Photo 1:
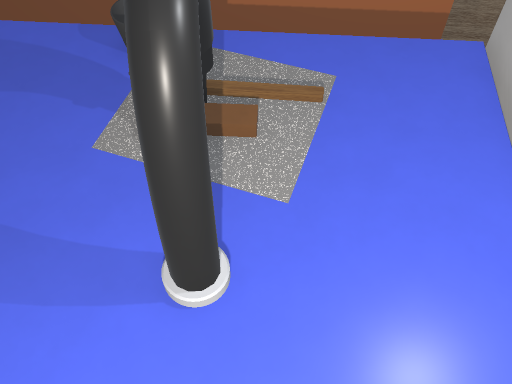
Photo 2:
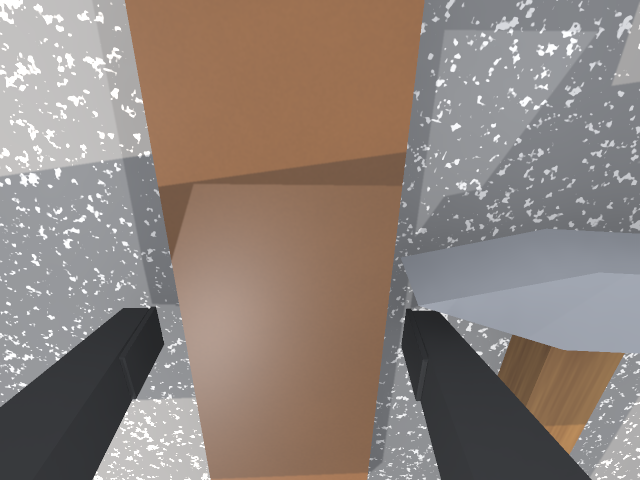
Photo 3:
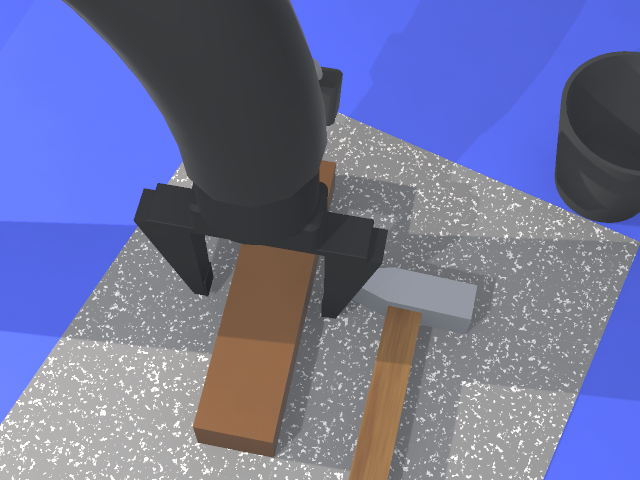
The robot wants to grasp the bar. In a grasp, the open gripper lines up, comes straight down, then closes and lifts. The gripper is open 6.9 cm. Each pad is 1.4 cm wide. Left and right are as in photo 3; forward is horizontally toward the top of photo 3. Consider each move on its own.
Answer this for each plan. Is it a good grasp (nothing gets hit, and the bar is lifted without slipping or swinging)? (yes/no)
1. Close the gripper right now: yes
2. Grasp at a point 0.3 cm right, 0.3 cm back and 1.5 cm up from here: yes
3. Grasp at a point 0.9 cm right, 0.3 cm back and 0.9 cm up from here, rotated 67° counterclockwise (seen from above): no
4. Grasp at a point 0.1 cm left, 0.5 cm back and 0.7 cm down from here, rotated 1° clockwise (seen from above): yes
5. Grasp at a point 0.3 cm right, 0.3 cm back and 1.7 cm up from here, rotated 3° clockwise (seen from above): yes
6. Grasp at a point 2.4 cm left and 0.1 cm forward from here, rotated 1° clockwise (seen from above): no
